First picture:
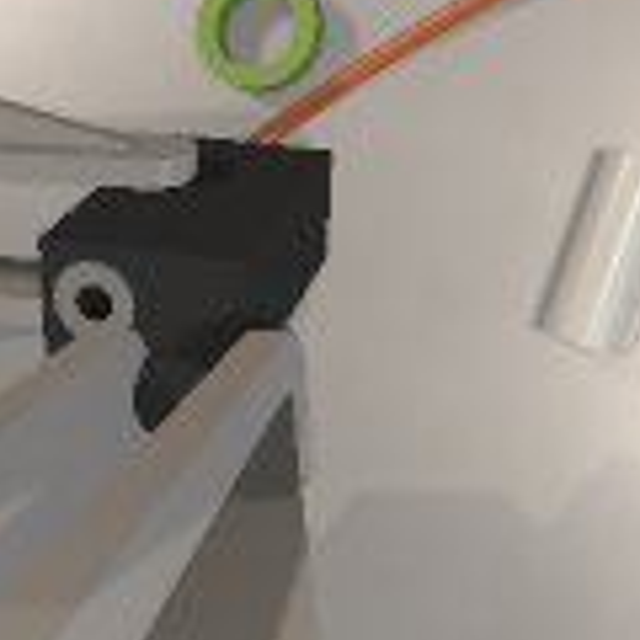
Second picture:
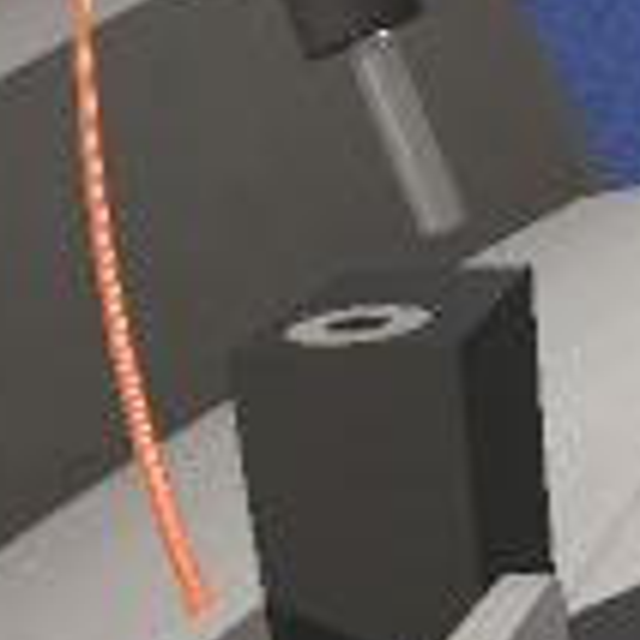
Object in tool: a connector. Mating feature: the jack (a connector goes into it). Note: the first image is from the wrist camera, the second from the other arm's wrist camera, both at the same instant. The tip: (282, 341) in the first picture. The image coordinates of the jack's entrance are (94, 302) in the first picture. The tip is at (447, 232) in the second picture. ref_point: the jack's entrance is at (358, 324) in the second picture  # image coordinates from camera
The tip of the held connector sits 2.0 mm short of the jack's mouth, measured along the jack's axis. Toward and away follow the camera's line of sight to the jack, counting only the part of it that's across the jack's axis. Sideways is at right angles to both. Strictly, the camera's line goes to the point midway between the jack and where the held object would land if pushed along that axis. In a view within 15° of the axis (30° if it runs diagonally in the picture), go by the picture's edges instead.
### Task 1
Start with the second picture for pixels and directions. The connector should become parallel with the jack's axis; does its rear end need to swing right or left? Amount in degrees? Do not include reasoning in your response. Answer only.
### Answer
Right, 18 degrees
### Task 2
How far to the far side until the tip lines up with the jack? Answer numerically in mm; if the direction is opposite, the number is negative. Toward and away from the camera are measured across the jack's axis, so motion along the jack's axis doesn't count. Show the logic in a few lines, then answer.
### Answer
The second picture: tip at (447, 232), jack at (358, 324)
The first picture: tip at (282, 341), jack at (94, 302)
Let g be the gap along the axis, d the offset away from the second picture's camera, and s the offset to the right in the second picture
s ≈ 7.3 mm
In the second picture it looks 6.8 mm out along the axis: 0.97 g + 0.22 d - 0.01 s = 6.8
In the first picture it looks -11.1 mm out along the axis: 0.55 g - 0.7 d + 0.45 s = -11.1
Solving: g = 2.1 mm, d = 22.2 mm
Answer: -22.2
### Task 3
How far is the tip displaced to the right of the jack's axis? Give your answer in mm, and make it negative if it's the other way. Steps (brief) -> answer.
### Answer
Tip at (447, 232), jack at (358, 324)
Gap along the axis ≈ 2.0 mm
Pushed straight in, it lands at (448, 256)
Its miss has a component of 95.6 px right
Scale that way ≈ 13.15 px/mm
Offset = 95.6 / 13.15 = 7.3 mm
Answer: 7.3
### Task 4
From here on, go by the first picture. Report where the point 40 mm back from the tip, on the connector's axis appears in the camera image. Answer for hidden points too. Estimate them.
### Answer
(173, 400)
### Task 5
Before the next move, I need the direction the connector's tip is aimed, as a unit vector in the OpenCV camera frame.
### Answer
[0.02, -0.17, 0.99]
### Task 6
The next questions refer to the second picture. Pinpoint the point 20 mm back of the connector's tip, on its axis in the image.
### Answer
(358, 14)
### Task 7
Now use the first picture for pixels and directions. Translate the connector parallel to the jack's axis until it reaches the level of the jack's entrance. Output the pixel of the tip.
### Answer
(287, 334)
